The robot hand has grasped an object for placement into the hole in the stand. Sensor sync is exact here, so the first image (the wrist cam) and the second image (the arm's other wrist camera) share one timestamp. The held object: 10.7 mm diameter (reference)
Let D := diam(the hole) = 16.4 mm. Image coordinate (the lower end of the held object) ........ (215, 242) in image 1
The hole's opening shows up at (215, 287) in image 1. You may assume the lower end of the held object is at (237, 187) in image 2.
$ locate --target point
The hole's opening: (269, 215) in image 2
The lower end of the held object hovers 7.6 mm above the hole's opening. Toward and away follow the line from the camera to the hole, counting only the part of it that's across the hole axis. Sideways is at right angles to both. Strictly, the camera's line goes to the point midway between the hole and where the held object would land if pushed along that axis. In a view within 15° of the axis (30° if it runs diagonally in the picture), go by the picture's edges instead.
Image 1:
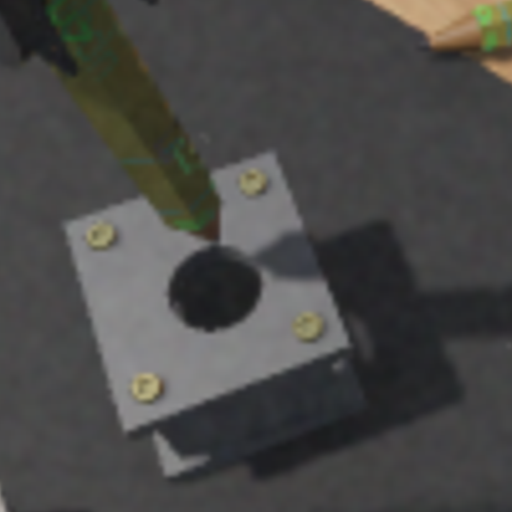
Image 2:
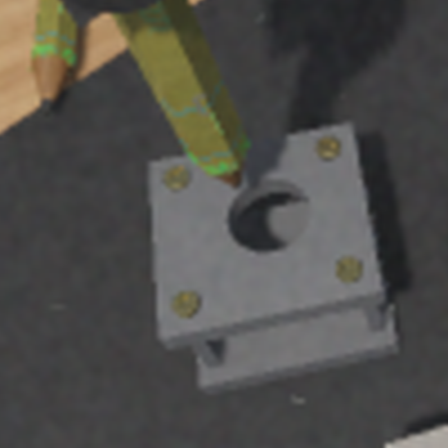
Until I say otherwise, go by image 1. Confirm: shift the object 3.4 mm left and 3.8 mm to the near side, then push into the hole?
Not yet. Tilt the object's upper end 4° right, pivoting on its lower end. Then make that move, and push it straight in.
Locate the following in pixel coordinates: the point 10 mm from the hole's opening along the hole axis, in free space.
(202, 262)
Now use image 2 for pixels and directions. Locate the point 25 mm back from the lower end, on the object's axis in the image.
(205, 121)
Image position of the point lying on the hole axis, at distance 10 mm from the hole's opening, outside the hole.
(257, 189)
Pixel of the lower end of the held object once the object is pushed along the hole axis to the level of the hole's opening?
(246, 206)
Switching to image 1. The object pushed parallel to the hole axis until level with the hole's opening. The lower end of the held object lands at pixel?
(225, 262)
